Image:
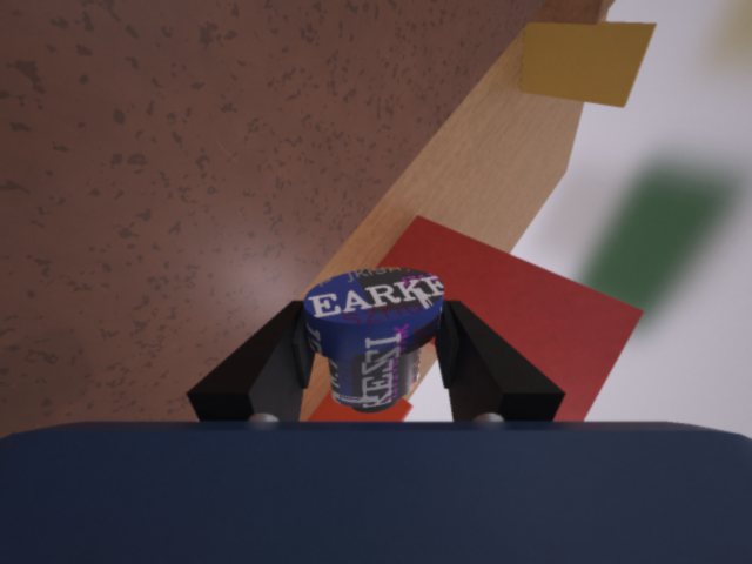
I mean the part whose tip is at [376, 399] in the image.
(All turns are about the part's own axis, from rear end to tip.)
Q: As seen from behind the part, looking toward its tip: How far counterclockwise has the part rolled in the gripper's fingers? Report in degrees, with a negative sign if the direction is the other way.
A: 17
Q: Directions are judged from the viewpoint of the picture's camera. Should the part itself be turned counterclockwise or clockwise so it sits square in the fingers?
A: clockwise
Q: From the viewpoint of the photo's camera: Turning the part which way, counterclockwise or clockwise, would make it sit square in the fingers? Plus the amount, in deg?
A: clockwise, 17°
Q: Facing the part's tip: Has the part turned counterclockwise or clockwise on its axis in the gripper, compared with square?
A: clockwise
